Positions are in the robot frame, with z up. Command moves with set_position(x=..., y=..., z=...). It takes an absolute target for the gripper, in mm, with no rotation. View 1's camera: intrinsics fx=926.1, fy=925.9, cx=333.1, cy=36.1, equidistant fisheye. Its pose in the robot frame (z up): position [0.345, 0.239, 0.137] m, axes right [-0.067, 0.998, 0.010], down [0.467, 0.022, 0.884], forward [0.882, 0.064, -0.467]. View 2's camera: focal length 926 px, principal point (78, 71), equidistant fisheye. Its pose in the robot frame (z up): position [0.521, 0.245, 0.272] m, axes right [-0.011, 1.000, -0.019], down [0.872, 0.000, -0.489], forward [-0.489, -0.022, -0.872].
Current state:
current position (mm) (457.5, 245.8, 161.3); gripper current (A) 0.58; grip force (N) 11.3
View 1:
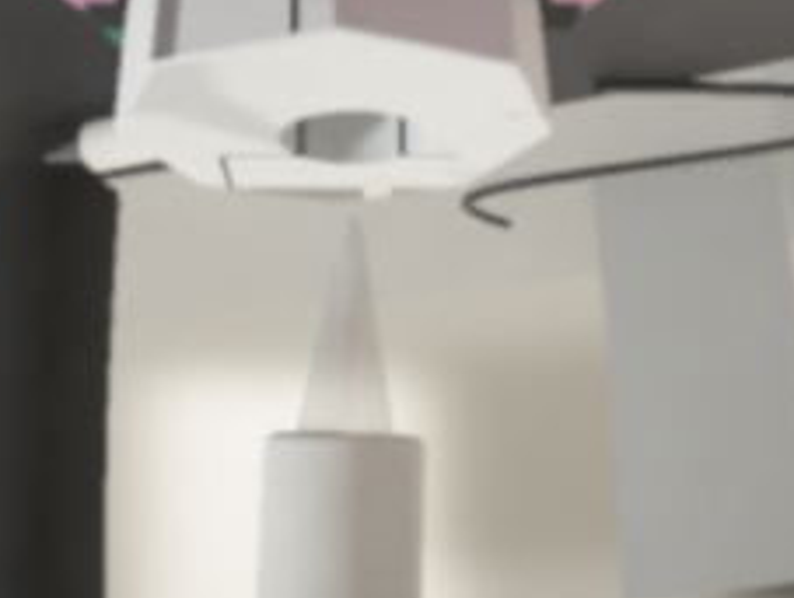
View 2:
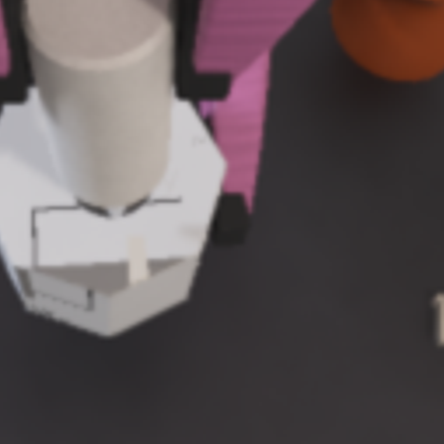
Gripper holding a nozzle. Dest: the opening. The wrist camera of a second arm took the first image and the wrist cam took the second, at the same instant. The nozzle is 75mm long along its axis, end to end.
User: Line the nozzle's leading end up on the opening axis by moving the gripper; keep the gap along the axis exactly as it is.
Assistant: set_position(x=447.2, y=244.9, z=161.3)
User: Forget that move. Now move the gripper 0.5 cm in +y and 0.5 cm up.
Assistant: set_position(x=457.5, y=250.8, z=166.3)
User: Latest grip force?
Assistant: 11.3 N
